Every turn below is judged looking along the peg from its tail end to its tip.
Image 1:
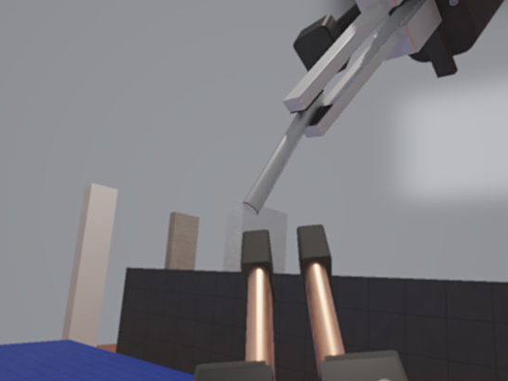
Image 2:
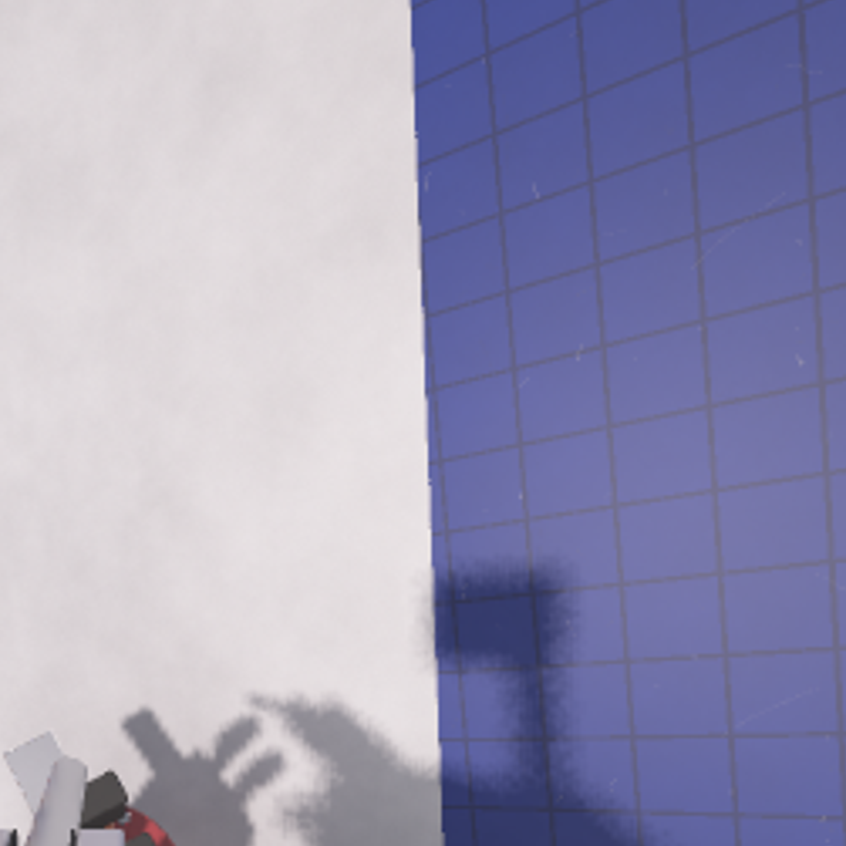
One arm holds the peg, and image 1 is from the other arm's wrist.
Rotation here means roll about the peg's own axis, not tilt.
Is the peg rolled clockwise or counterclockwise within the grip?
clockwise
